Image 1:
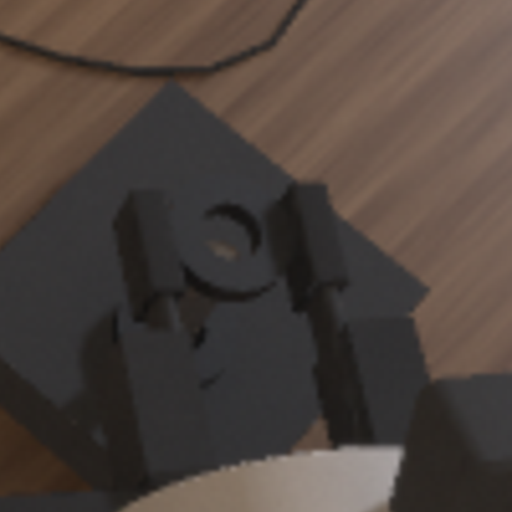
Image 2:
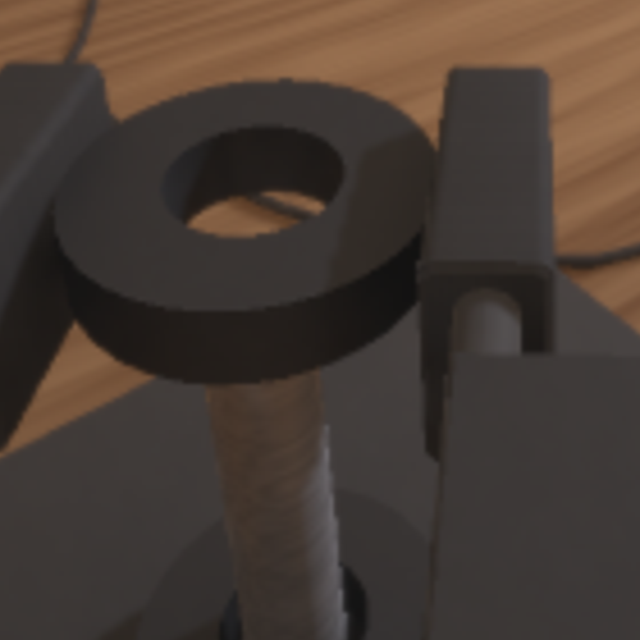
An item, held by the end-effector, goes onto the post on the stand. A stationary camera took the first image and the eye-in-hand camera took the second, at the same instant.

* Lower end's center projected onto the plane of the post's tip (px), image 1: (221, 245)
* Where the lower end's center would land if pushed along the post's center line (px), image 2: (260, 253)

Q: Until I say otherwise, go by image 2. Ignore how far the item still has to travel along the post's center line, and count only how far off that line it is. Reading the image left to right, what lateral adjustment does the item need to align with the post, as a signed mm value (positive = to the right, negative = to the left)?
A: -0.9 mm

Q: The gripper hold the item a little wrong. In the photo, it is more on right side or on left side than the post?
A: Right side
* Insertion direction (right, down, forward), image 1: [-0.07, 0.51, 0.86]
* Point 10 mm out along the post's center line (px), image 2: (235, 159)
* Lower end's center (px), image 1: (222, 243)
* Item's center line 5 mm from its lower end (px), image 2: (255, 190)
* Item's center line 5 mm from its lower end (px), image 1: (229, 233)

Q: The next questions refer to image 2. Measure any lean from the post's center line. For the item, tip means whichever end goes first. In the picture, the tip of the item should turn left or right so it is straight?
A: right

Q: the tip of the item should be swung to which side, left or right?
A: right
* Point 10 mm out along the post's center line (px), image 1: (236, 235)
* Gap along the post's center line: 0.6 mm
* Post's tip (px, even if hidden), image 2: (250, 277)
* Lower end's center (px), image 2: (260, 246)

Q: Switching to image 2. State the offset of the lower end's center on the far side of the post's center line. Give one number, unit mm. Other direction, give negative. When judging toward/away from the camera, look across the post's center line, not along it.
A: 2.4

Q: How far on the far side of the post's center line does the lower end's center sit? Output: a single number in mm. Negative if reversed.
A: 2.4
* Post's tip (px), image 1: (223, 256)
